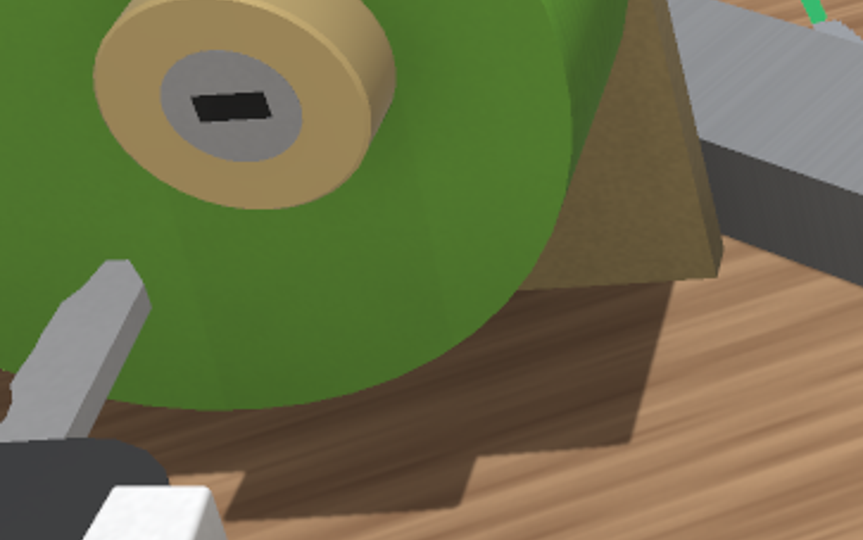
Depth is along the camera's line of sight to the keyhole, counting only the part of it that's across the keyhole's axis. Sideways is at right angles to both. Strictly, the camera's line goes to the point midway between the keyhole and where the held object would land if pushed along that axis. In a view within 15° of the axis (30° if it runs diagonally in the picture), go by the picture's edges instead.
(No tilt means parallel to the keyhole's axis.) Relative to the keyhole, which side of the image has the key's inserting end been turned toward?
Left

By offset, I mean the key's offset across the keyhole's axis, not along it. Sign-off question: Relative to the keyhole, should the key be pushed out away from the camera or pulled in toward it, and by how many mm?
In toward the camera, 2.4 mm

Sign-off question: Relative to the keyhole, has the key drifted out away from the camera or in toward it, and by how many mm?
Out away from the camera, 2.4 mm

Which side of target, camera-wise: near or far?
Far.

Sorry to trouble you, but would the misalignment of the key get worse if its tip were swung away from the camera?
Yes

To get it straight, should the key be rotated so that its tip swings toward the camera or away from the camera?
Toward the camera
